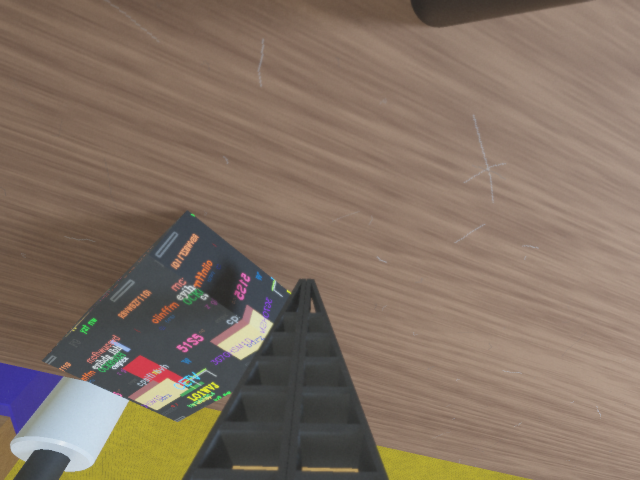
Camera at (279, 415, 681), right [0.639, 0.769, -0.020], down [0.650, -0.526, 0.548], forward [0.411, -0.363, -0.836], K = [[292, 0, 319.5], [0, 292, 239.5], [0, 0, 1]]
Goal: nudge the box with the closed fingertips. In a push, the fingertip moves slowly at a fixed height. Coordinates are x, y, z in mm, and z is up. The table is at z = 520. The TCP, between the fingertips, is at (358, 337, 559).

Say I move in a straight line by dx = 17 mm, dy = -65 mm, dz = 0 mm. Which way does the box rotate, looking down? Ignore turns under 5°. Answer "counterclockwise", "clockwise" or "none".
clockwise

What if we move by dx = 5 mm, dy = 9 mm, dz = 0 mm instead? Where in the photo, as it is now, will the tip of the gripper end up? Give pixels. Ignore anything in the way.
(324, 283)

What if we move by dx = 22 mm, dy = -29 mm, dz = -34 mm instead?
(299, 290)

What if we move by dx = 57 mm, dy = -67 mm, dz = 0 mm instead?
(289, 375)

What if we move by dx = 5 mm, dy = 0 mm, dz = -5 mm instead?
(313, 284)

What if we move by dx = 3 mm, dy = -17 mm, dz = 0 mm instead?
(288, 302)

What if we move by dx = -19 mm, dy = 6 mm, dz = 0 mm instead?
(292, 258)

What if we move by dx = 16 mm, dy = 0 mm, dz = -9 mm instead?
(325, 290)
